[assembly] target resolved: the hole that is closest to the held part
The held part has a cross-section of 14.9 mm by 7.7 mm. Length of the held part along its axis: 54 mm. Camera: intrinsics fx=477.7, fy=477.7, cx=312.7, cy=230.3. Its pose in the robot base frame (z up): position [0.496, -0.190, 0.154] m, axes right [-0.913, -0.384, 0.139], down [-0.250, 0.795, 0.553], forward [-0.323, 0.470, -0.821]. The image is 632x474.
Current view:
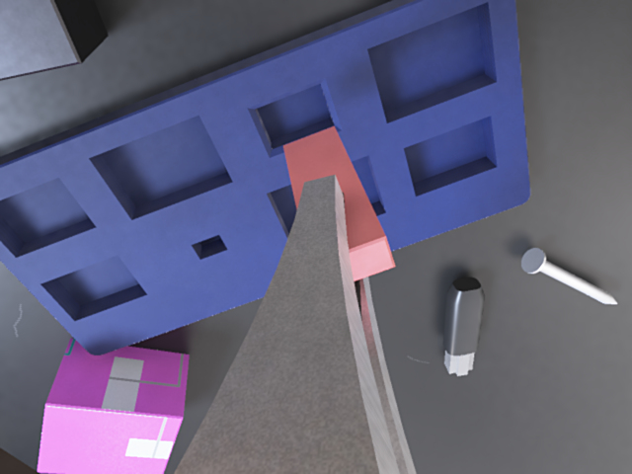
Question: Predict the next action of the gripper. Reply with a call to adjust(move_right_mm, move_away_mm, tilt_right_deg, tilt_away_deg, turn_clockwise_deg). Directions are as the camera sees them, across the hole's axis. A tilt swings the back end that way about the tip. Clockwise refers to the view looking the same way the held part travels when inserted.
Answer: adjust(-2.2, -0.7, 0, 0, 0)
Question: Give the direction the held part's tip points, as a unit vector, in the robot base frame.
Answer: [0.00, 0.00, -1.00]
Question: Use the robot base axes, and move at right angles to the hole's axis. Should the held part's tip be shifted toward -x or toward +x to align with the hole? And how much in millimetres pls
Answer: 2 mm +x
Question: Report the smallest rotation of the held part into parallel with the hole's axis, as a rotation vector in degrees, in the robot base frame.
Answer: [0, 0, 0]
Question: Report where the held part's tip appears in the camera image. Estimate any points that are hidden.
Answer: (312, 147)
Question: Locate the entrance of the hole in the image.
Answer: (296, 119)
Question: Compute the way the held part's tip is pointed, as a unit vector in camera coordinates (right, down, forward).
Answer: [-0.14, -0.56, 0.82]
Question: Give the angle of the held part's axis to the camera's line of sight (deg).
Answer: 25
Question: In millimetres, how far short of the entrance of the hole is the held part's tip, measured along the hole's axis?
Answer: 22 mm
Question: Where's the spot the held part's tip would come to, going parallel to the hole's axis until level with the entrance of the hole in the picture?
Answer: (303, 119)
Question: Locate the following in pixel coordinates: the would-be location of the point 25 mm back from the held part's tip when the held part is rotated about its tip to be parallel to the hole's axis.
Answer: (327, 191)
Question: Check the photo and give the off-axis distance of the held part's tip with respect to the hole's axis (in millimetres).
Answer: 2
